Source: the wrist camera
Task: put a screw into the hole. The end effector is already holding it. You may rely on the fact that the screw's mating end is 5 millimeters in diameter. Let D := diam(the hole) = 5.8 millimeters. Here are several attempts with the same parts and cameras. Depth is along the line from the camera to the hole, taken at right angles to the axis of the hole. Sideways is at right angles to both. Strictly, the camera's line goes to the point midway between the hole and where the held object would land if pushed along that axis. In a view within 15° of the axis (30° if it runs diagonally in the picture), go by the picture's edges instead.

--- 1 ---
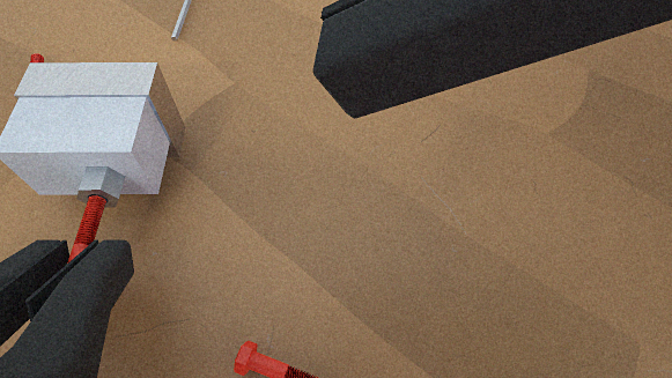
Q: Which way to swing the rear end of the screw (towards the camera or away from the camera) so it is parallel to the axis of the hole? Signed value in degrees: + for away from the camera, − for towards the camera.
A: 0
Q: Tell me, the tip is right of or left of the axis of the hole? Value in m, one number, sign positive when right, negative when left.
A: 0.0000
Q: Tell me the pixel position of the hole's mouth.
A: (97, 199)
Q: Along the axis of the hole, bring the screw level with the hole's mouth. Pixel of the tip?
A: (97, 199)

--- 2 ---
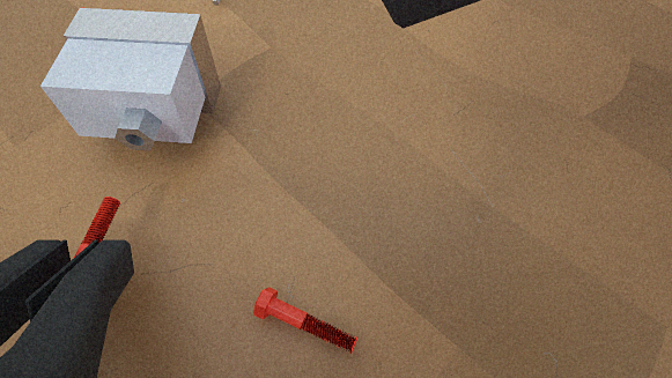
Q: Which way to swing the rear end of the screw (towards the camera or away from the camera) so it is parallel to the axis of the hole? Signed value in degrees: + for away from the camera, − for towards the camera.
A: -3
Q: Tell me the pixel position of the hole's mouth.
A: (134, 140)
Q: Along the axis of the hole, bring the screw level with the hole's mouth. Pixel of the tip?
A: (132, 150)

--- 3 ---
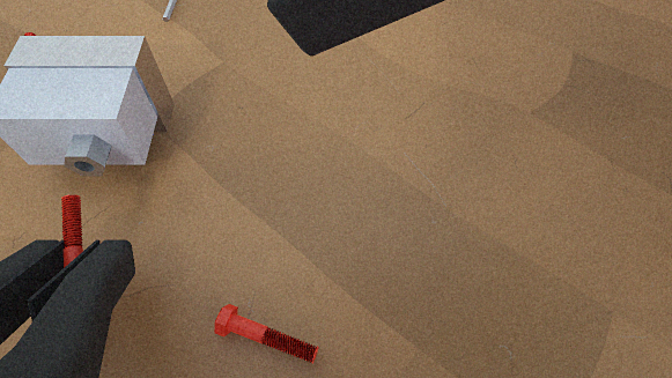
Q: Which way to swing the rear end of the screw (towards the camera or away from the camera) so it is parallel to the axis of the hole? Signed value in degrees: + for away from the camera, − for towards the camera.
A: -4
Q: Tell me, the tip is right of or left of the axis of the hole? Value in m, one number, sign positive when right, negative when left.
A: -0.0006
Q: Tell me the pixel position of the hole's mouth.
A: (84, 166)
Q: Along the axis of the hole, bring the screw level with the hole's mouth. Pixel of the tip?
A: (83, 163)

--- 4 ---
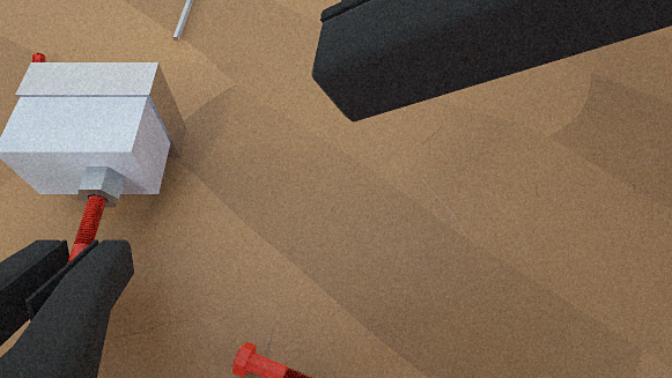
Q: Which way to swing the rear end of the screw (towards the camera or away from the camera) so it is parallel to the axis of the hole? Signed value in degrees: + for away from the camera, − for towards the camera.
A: 0
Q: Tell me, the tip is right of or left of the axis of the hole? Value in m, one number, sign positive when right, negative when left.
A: 0.0000
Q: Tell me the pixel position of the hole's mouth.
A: (97, 199)
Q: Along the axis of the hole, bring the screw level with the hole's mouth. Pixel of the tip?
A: (97, 199)

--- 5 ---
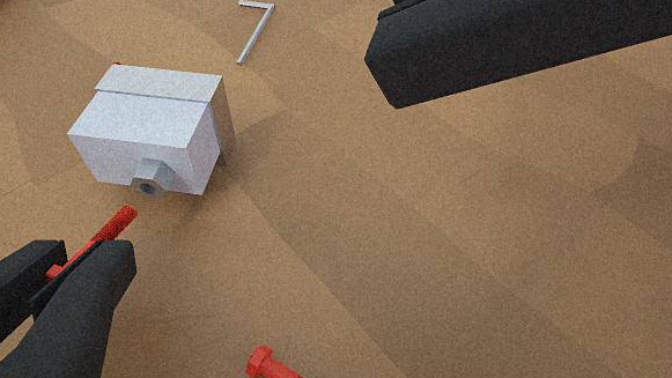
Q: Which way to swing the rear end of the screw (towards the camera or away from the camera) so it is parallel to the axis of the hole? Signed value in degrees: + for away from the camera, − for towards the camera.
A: 2
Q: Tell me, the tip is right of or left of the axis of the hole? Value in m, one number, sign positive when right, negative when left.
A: -0.0015
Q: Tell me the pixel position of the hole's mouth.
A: (148, 189)
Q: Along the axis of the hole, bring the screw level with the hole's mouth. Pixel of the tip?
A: (143, 186)

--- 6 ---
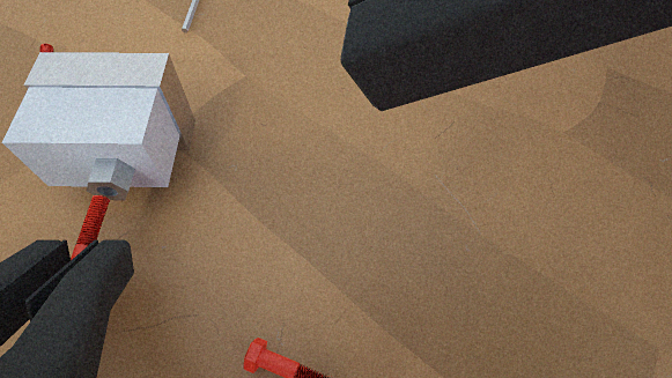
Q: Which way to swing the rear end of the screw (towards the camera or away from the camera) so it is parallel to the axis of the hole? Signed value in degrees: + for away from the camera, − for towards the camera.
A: -3
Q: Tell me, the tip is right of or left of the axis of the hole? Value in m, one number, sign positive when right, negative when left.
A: -0.0009
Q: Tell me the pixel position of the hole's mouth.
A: (107, 191)
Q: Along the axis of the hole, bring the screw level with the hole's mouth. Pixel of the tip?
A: (102, 194)

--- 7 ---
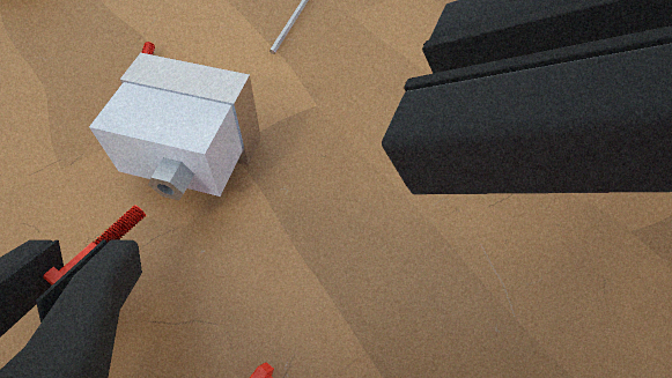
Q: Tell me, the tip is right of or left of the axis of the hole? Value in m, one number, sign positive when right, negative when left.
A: -0.0033
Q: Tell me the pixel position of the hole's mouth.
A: (165, 189)
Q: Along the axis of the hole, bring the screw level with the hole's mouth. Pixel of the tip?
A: (157, 181)

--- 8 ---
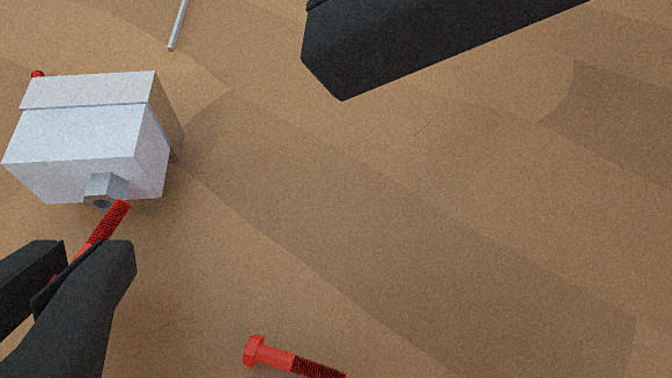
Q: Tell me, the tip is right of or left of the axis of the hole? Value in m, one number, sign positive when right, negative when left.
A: 0.0055
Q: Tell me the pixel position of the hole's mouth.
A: (103, 204)
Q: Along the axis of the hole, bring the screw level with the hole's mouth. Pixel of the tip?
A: (125, 195)
